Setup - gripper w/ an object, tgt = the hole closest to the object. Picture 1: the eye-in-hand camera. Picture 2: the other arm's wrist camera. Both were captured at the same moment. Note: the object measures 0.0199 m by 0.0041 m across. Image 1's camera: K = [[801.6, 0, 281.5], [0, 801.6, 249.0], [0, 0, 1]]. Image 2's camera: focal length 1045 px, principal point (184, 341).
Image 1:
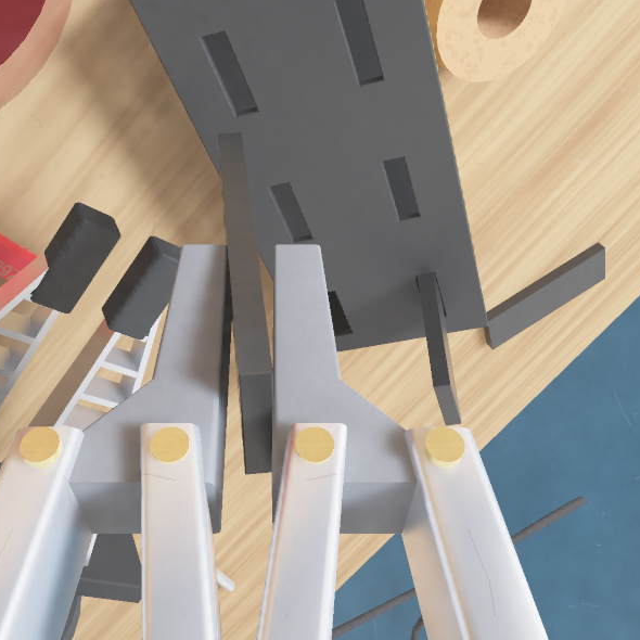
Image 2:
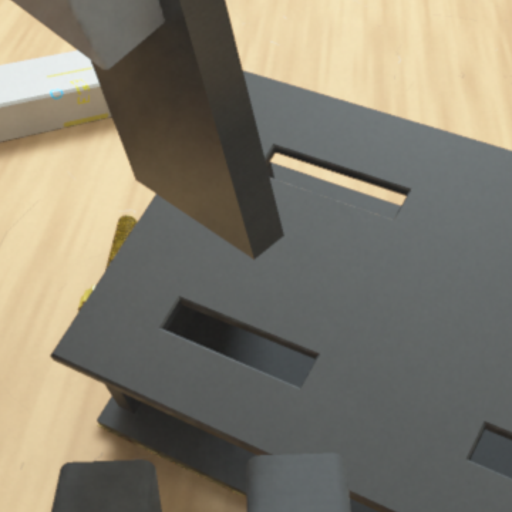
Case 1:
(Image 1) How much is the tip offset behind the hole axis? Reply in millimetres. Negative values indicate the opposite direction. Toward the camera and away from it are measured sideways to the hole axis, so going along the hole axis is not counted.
+0.7
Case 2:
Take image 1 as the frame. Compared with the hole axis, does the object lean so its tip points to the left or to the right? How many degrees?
5° left
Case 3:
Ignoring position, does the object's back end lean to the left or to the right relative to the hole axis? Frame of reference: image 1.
Right
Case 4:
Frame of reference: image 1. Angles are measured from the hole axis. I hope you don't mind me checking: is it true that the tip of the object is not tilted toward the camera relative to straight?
Yes
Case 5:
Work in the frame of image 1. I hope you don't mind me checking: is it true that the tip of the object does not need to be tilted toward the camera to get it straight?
No
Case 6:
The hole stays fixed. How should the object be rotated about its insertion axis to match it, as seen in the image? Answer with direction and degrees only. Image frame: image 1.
counterclockwise 17 degrees
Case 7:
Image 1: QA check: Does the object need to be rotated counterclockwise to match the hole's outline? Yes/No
Yes
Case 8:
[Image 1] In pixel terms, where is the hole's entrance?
(230, 76)
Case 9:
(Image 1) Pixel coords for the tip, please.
(232, 180)
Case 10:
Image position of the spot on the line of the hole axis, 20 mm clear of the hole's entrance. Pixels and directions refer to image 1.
(225, 141)
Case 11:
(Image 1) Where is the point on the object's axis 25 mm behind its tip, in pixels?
(241, 268)
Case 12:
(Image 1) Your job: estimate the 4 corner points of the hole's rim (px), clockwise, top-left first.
(200, 38), (224, 31), (258, 111), (236, 117)
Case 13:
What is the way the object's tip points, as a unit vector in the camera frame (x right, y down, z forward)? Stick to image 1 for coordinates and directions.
[-0.11, -0.62, 0.78]
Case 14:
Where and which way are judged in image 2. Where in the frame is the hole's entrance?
(237, 340)
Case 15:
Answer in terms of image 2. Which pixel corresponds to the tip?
(206, 207)
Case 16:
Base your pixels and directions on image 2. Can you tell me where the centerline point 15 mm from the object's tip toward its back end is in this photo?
(170, 93)
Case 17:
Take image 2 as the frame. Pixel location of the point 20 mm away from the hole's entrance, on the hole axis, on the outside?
(207, 259)
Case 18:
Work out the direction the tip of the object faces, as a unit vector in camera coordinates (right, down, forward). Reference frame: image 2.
[0.24, 0.62, 0.74]
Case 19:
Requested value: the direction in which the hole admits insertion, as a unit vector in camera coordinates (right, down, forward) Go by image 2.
[0.21, 0.46, 0.86]
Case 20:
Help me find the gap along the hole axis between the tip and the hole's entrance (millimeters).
29.4
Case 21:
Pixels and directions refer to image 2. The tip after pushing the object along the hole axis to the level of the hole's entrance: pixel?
(250, 336)
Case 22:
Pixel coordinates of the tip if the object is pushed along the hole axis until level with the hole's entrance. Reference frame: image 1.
(238, 80)
